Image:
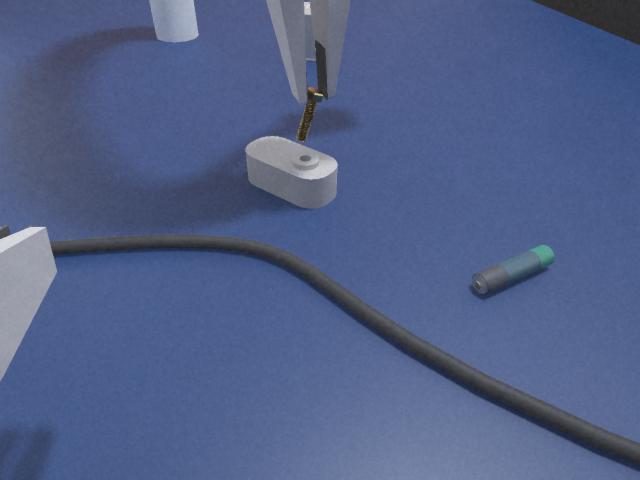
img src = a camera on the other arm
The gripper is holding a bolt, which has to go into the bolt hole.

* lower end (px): (300, 139)
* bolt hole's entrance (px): (305, 158)
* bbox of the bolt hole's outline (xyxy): [299, 155, 311, 161]
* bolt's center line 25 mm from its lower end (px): (313, 98)
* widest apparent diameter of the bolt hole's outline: 12 px
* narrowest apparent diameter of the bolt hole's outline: 6 px
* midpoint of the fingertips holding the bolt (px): (313, 97)
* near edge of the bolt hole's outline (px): (305, 161)
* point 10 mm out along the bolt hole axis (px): (305, 142)
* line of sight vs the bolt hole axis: 59°
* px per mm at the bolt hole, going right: 1.8
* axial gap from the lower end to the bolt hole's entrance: 7.3 mm
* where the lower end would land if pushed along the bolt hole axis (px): (300, 151)
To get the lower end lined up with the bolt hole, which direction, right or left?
right
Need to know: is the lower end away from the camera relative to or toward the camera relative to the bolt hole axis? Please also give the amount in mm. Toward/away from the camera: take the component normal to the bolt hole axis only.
away, 8.1 mm
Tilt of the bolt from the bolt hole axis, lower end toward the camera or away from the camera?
toward
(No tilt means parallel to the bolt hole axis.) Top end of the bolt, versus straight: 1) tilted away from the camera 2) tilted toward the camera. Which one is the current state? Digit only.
1
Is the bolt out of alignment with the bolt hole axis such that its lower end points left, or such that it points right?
left
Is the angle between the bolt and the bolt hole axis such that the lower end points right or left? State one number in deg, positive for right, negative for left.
-17
